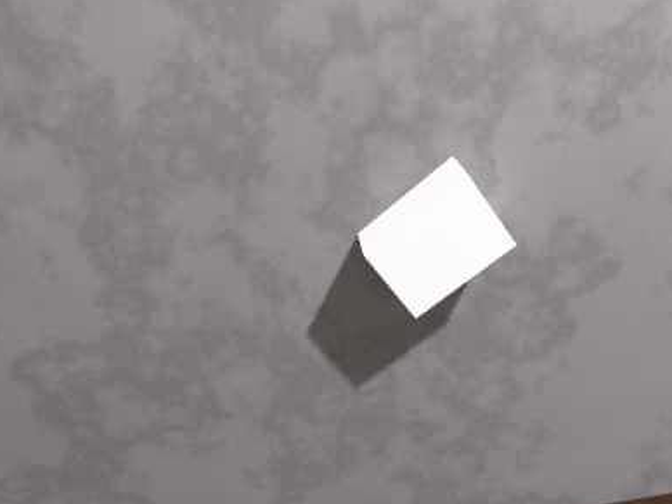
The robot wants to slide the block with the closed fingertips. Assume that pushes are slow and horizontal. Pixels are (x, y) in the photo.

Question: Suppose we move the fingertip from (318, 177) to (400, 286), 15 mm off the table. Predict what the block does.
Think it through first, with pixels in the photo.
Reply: In the photo, it goes mostly down.
The center of mass is at (433, 239).
The push's line passes left of the center of mass.
Pushing down, left of the center of mass, turns it counterclockwise.
Answer: It slides, and turns counterclockwise by about 50° (seen from above).
